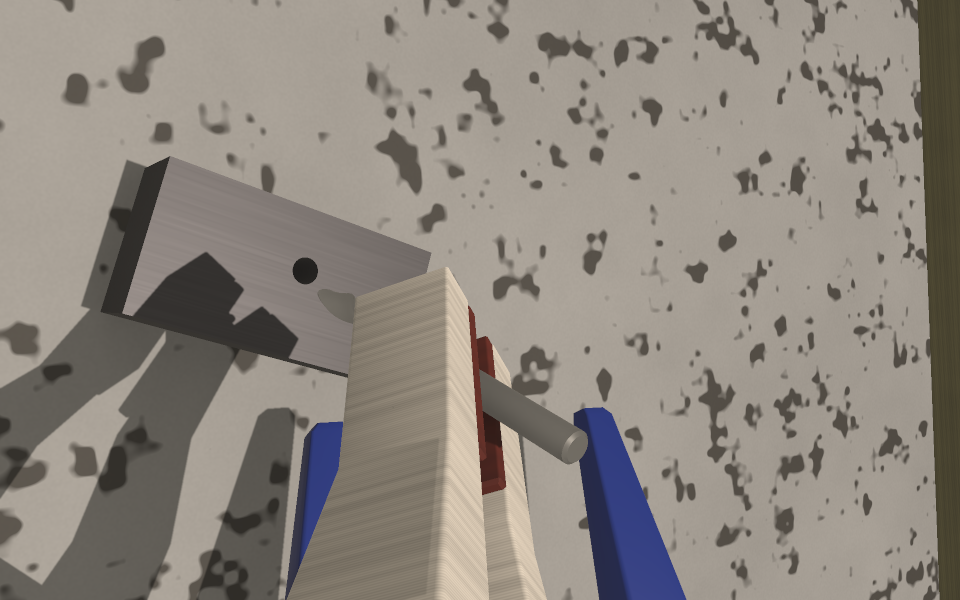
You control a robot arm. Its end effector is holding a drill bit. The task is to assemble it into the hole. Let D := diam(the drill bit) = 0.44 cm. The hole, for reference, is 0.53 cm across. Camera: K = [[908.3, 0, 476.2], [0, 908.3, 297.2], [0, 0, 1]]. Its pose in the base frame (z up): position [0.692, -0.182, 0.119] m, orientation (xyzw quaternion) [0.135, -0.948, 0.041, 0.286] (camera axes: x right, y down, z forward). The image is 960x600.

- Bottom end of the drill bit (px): (328, 295)
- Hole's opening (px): (305, 270)
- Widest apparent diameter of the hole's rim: 27 px
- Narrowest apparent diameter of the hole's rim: 25 px
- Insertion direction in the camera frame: [-0.55, 0.00, 0.83]
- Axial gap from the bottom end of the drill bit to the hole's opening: 33.1 mm
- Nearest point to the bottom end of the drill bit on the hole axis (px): (385, 265)
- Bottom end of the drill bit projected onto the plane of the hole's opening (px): (254, 295)
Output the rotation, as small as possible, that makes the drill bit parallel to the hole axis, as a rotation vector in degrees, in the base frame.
[16, 14, 0]
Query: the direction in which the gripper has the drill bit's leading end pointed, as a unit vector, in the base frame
[0.25, -0.27, -0.93]
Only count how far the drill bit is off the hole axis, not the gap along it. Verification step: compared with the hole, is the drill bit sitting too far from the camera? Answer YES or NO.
NO
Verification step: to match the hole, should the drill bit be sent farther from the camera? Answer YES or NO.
YES
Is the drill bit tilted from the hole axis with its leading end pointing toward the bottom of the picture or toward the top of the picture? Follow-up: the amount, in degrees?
20 degrees up
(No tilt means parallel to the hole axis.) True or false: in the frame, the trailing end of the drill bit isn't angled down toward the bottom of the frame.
False
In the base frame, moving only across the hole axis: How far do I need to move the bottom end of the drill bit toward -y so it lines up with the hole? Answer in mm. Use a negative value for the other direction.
7.5
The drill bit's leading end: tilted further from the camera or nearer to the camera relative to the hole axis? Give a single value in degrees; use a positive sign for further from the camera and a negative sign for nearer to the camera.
-9
